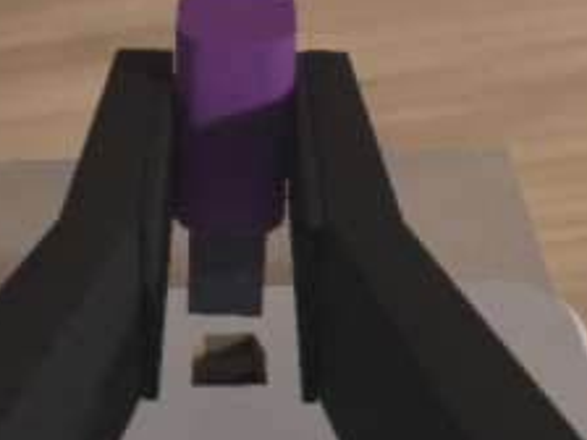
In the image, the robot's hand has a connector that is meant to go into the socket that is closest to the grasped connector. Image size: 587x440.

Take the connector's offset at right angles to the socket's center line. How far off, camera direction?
1 mm too close to the camera.
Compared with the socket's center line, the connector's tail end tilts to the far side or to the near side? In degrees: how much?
near side, 0.6 degrees
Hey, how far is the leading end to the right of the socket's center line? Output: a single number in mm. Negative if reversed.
0
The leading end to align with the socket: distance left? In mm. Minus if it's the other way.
0
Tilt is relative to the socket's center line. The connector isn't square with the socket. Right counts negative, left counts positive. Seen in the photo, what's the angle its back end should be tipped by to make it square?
4.2°
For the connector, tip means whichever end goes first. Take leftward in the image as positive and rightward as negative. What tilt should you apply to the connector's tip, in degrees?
-4.2°
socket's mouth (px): (228, 359)
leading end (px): (224, 292)
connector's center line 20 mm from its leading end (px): (231, 141)
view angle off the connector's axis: 47.0 degrees
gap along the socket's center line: 10 mm
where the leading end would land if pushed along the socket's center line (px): (228, 365)
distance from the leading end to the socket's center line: 1 mm
